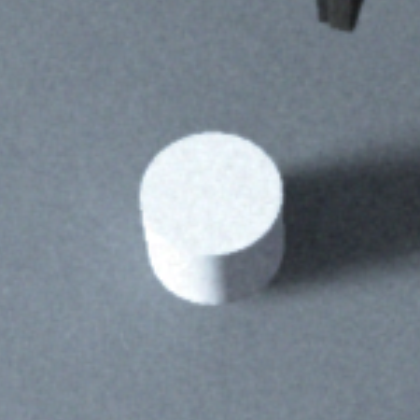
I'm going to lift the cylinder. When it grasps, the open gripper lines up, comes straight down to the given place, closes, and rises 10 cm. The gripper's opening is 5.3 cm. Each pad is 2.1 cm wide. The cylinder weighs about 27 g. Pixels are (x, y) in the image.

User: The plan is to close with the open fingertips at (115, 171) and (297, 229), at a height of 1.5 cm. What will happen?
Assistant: It's held firmly, and lifts cleanly.
